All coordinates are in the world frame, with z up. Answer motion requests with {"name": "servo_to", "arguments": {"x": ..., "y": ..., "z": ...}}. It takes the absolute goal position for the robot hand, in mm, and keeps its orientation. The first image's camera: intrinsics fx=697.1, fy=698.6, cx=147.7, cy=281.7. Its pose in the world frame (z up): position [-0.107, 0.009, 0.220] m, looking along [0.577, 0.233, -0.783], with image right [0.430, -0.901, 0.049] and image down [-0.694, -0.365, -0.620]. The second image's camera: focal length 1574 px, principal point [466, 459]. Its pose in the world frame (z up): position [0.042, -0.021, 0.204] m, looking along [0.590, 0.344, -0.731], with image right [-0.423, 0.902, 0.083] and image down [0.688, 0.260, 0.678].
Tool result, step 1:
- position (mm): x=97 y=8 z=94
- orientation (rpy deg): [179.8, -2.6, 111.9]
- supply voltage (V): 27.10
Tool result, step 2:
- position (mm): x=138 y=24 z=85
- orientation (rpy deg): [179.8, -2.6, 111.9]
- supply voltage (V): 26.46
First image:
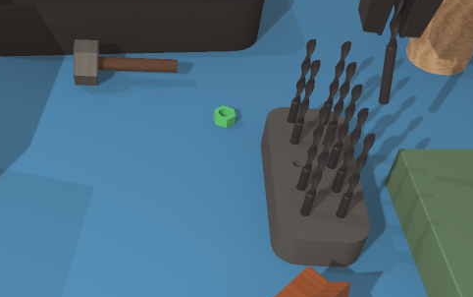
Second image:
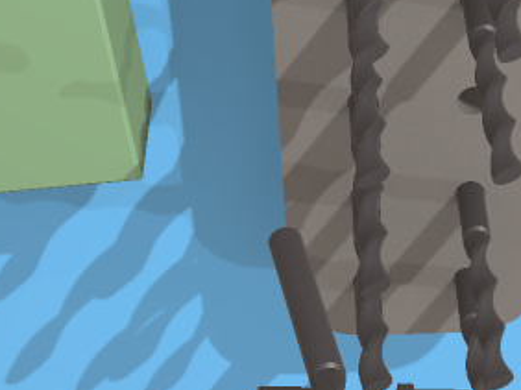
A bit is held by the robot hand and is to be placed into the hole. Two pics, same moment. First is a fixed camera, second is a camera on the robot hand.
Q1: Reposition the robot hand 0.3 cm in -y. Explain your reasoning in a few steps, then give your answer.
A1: Now at x=138 y=24 z=85
Move by x=0 y=-3 z=0
x: 138 + 0 = 138
y: 24 - 3 = 21
z: 85 + 0 = 85
Final answer: {"name": "servo_to", "arguments": {"x": 138, "y": 21, "z": 85}}
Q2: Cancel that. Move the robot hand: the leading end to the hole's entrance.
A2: {"name": "servo_to", "arguments": {"x": 132, "y": 49, "z": 47}}
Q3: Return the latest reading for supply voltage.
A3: 26.46 V
